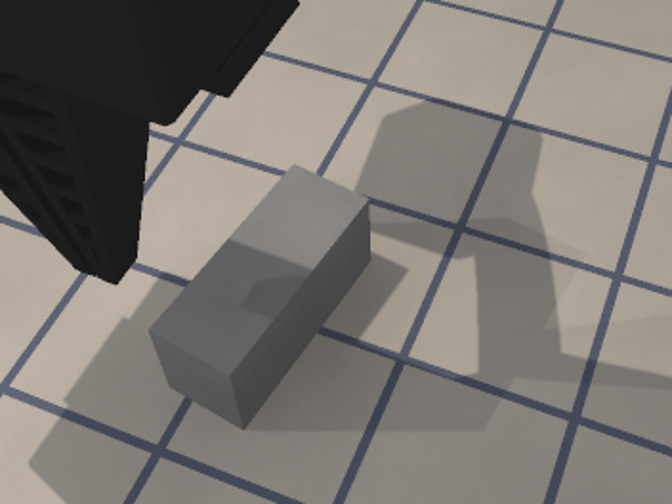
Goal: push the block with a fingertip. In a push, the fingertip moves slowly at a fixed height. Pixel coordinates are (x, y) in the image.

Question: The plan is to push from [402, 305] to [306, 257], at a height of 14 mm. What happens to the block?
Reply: It slides, and turns counterclockwise by about 30° (seen from above).

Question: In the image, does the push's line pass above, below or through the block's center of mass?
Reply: Above it

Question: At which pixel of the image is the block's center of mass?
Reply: [269, 292]

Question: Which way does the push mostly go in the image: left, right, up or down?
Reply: left
